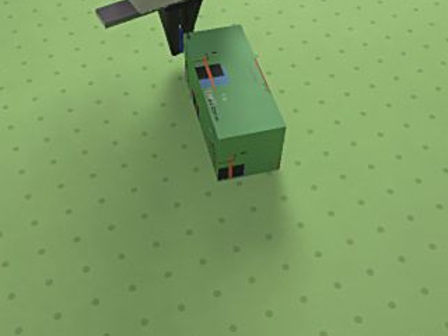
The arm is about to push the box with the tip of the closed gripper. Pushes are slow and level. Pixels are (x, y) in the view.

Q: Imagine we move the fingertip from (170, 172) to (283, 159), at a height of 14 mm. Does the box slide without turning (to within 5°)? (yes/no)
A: no
